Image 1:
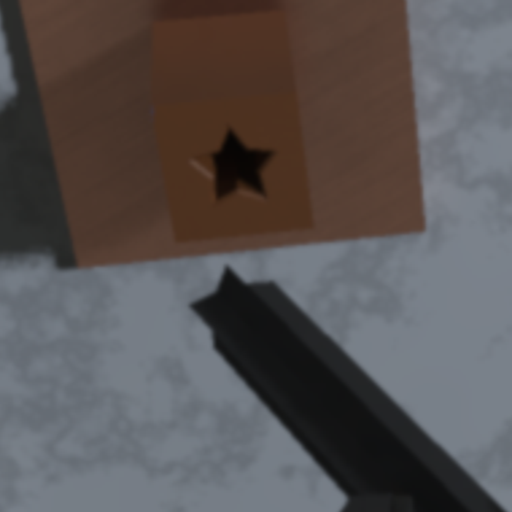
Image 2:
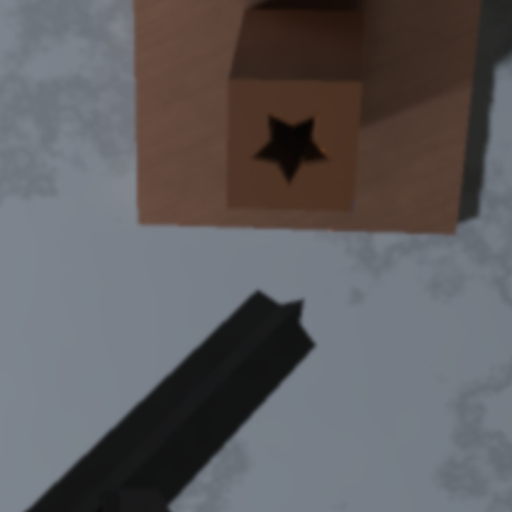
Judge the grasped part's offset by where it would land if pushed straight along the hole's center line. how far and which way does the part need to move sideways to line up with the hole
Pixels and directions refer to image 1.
1 mm right
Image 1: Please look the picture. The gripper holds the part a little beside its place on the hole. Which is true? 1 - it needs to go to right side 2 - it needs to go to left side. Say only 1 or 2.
1
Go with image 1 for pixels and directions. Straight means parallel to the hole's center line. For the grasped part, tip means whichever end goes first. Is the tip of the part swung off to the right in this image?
No.
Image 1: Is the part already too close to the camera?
Yes
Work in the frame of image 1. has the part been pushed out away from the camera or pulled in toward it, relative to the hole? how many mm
pulled in toward the camera, 4 mm
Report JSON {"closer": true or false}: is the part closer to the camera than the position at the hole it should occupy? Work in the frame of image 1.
{"closer": true}
